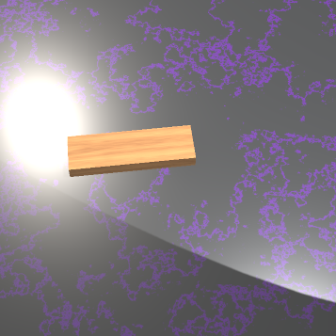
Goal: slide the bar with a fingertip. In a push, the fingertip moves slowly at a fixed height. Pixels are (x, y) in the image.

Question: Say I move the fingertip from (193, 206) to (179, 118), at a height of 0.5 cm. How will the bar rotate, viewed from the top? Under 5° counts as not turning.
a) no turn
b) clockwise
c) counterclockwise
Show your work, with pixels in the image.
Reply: In the image, it goes mostly up.
The center of mass is at (131, 150).
The push's line passes right of the center of mass.
Pushing up, right of the center of mass, turns it counterclockwise.
Answer: c
